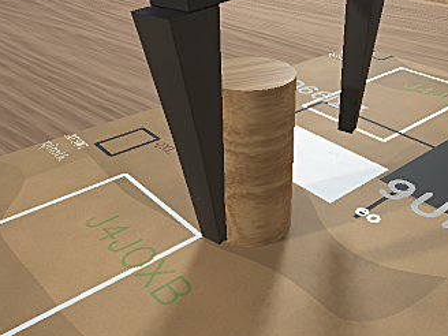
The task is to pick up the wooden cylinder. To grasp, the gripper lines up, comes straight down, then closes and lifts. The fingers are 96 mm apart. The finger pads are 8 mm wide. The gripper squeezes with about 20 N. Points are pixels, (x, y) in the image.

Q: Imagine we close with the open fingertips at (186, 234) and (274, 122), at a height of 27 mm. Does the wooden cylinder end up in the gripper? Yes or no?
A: Yes
